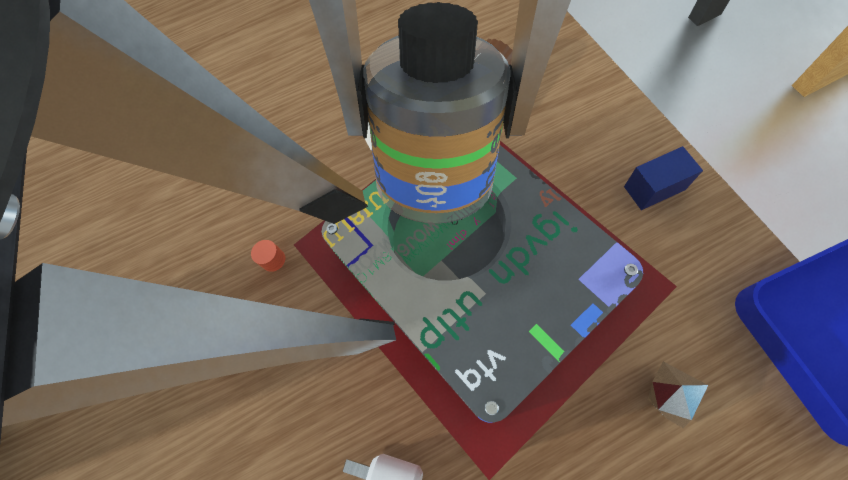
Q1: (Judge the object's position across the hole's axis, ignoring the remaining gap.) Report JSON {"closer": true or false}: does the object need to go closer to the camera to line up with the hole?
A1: {"closer": true}
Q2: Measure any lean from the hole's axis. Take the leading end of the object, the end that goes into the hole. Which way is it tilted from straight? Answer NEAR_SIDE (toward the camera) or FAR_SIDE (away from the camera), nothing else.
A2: NEAR_SIDE
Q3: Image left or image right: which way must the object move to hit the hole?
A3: Image right
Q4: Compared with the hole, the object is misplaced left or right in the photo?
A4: Left
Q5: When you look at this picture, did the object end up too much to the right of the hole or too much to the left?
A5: left
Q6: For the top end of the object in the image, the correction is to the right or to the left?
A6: left
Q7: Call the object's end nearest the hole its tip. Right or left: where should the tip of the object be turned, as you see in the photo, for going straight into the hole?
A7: right
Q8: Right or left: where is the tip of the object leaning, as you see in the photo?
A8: left
